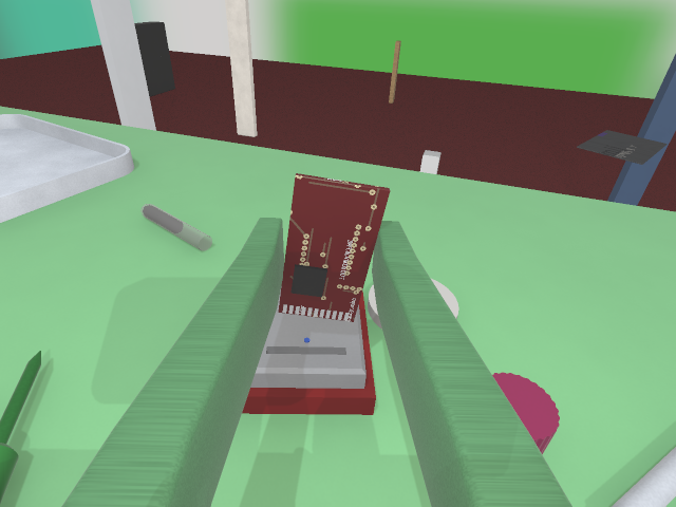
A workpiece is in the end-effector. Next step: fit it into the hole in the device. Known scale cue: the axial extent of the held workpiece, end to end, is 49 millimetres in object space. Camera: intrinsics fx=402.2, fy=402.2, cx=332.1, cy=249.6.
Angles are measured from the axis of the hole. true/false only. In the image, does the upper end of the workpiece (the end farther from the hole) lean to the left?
false

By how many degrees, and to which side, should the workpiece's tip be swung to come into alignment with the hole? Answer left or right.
7 degrees, right

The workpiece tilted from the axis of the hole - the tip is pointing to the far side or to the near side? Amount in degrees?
far side, 2°

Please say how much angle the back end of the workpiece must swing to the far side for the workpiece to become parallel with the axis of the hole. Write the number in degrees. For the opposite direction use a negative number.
2

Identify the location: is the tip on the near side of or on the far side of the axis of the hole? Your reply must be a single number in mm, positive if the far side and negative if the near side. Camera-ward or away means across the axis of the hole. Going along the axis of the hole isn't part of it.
4.7

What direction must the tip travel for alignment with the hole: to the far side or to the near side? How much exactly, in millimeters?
near side, 4.7 mm
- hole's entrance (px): (306, 350)
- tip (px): (316, 316)
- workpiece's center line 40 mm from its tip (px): (337, 210)
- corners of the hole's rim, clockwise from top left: (267, 346), (345, 347), (346, 354), (265, 353)
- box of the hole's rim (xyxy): [265, 346, 346, 354]
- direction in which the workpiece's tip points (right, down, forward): [-0.17, 0.80, 0.57]

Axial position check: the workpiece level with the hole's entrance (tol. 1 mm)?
no
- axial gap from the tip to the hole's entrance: 11.0 mm
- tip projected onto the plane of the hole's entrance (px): (315, 339)
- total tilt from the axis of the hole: 8°
